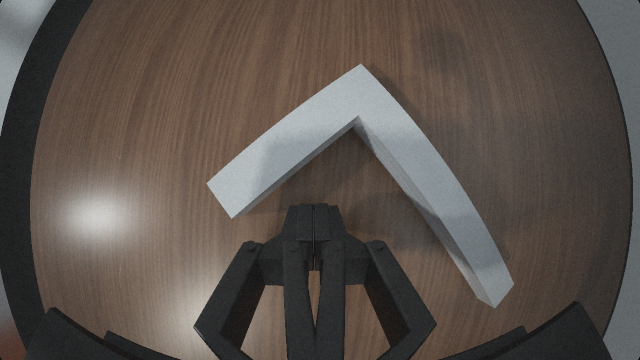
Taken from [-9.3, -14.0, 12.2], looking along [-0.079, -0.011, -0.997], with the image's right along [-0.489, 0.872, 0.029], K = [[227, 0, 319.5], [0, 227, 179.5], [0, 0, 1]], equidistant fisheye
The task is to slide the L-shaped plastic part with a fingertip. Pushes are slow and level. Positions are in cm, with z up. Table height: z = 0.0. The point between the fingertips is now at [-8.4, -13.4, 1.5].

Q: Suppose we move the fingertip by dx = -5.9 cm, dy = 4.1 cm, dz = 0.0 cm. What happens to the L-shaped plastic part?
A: It slides, and turns clockwise by about 10° (seen from above).
